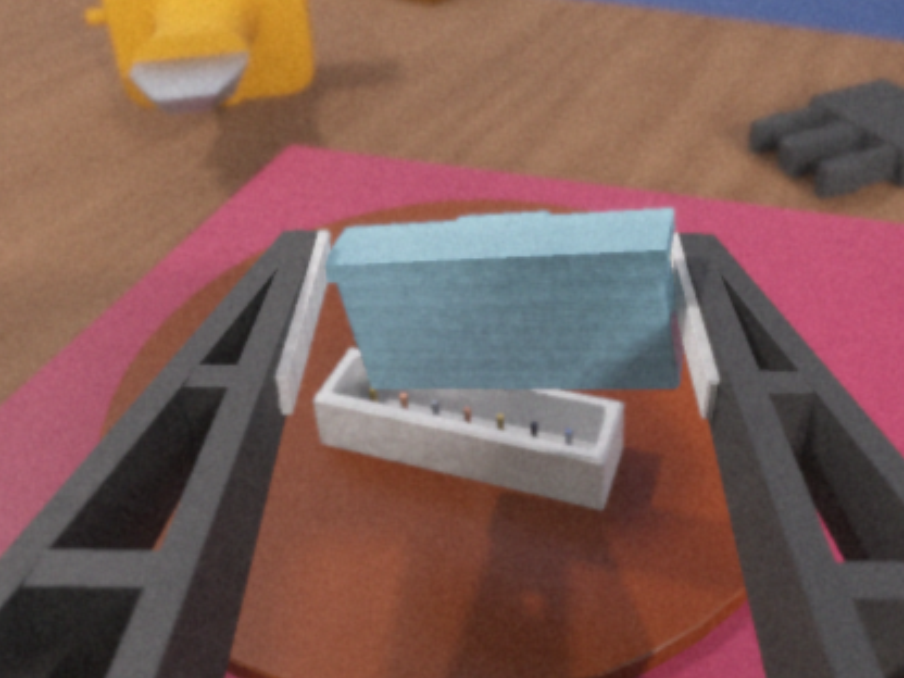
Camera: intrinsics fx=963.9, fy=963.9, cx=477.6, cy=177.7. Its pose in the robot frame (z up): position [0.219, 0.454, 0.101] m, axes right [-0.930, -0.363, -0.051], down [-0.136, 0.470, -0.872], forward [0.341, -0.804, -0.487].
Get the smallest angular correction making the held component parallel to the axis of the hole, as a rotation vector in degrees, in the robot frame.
[0, -10, 0]
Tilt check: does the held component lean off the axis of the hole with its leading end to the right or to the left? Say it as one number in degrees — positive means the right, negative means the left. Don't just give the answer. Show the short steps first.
Leading end at (523, 370)
10 mm back along its center line: (504, 289)
If it were straight, that would be at (520, 290)
The difference has a component of 16.5 px to the left
At about 10.18 px/mm, that's 16.5 / 10.18 = 1.6 mm
Its back end leans asin(1.6 / 10) = 9° that way, so its leading end points to the right
Final answer: 9
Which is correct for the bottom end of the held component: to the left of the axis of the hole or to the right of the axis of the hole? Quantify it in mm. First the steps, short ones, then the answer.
Leading end at (523, 370), hole at (466, 399)
Gap along the axis ≈ 13.2 mm
Pushed straight in, it lands at (527, 463)
Its miss has a component of 56.7 px to the right
Scale that way ≈ 8.73 px/mm
Offset = 56.7 / 8.73 = 6.5 mm
Final answer: right, 6.5 mm
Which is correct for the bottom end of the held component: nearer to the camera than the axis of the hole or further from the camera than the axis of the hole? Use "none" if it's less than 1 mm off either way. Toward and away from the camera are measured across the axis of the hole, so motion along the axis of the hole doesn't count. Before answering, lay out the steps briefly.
Leading end at (523, 370), hole at (466, 399)
Gap along the axis ≈ 13.2 mm
Pushed straight in, it lands at (527, 463)
Its miss has a component of 66.9 px nearer to the camera
Scale that way ≈ 6.25 px/mm
Offset = 66.9 / 6.25 = 10.7 mm
Final answer: nearer
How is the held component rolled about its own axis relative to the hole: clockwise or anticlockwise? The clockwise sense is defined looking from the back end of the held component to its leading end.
anticlockwise
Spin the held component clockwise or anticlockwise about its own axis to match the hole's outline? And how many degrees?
clockwise, 5 degrees
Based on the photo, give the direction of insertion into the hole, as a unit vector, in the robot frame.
[0.00, 0.00, -1.00]
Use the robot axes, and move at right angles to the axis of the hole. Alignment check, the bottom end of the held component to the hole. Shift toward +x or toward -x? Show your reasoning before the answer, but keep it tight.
Move to the right ≈ -6.5 mm, along [-0.92, -0.39, 0.00]
Move further from the camera ≈ 10.7 mm, along [0.39, -0.92, 0.00]
x: -6.5 × -0.92 + 10.7 × 0.39 = 10.2 mm
Final answer: +x
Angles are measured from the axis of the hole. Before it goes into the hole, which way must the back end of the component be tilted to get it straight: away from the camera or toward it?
The back end must be tilted 4° toward the camera.
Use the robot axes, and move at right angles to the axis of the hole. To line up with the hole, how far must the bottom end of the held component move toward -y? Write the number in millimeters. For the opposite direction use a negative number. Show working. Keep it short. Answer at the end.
Move to the right ≈ -6.5 mm, along [-0.92, -0.39, 0.00]
Move further from the camera ≈ 10.7 mm, along [0.39, -0.92, 0.00]
y: -6.5 × -0.39 + 10.7 × -0.92 = -7.3 mm
Final answer: 7.3
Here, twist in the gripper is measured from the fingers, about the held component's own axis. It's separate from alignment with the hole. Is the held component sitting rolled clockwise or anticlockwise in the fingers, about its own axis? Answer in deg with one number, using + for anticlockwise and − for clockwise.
-14
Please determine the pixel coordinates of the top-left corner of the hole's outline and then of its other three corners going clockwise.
(355, 355), (609, 406), (594, 451), (328, 392)
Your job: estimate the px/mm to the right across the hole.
8.4
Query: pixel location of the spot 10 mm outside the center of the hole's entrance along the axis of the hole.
(461, 333)
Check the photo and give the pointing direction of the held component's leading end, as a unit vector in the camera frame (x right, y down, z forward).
[0.21, 0.88, 0.43]
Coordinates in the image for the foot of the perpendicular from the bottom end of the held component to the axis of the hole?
(459, 310)
